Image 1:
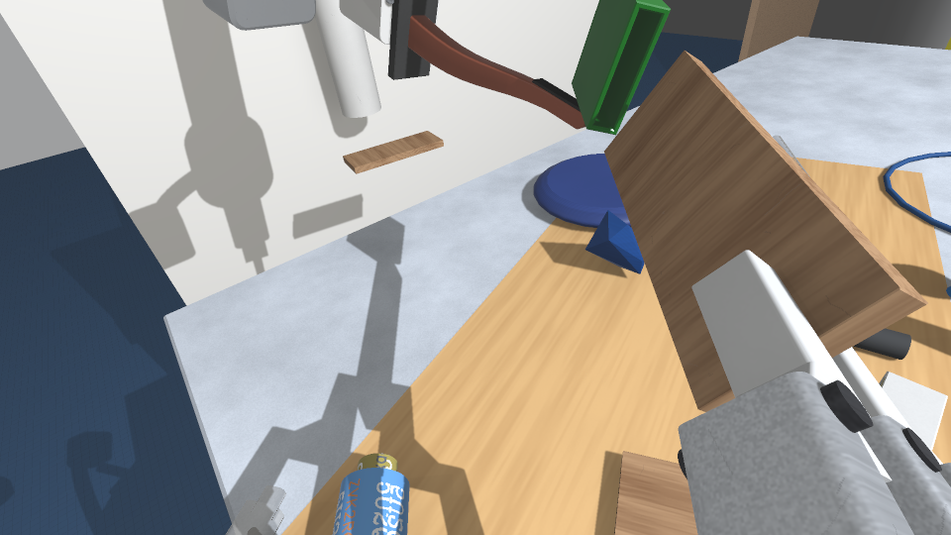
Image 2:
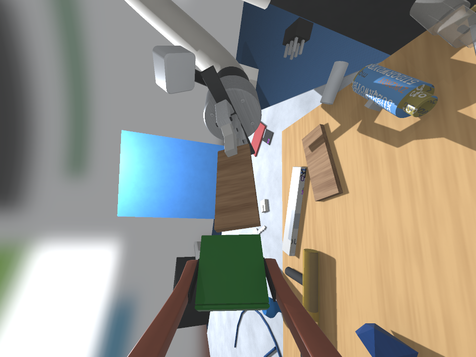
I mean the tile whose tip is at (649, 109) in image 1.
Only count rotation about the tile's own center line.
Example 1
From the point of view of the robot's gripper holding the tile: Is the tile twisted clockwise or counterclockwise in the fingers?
Counterclockwise

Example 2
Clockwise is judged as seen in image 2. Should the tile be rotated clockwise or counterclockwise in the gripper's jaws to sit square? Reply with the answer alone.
Counterclockwise

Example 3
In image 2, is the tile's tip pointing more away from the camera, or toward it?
Toward
